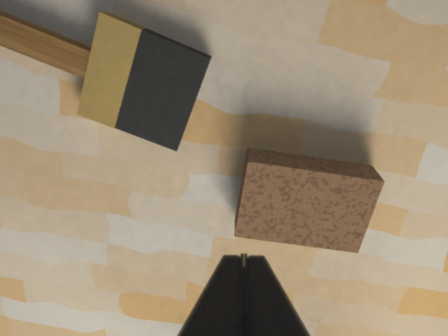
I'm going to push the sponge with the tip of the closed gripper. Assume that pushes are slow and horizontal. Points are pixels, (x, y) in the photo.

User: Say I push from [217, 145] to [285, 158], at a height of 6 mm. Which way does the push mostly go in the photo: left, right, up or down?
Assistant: right

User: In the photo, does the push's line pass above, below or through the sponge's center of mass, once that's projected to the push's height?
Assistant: Above it

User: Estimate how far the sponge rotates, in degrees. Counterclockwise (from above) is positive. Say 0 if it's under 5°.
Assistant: -20
